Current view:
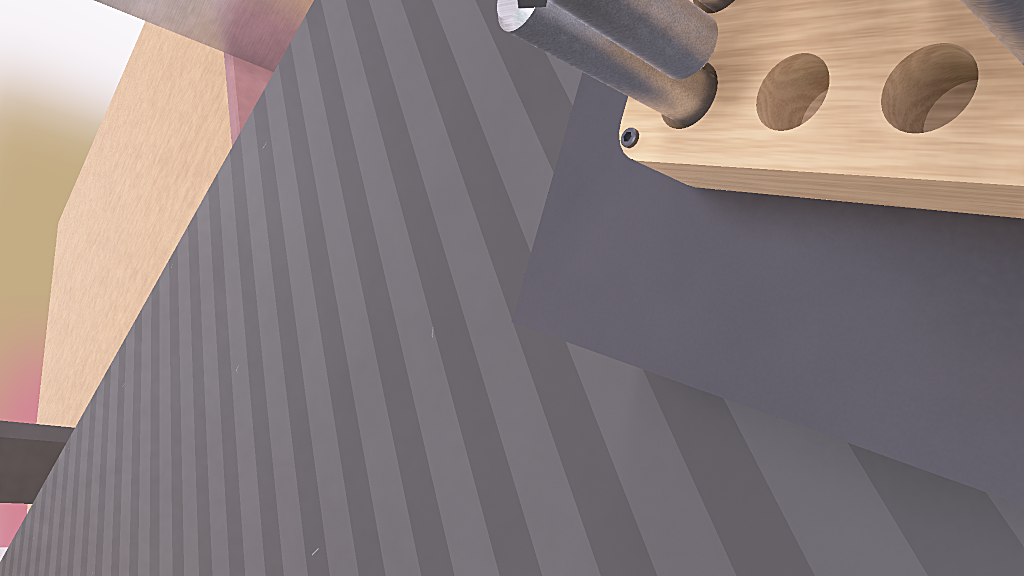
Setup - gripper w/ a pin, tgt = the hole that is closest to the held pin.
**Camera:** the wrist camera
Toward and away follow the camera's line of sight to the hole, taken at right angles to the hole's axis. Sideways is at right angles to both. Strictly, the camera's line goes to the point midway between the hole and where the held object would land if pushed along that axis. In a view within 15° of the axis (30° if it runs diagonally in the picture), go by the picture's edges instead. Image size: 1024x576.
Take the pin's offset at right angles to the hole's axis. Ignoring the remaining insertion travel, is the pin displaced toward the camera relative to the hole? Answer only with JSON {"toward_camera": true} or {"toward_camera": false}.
{"toward_camera": false}

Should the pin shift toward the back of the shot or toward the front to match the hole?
Toward the front

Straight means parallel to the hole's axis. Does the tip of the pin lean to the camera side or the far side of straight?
It leans to the camera side, by 2°.

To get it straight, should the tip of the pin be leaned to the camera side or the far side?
Lean it 2° to the far side.

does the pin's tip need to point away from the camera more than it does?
yes

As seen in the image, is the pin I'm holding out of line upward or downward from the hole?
downward
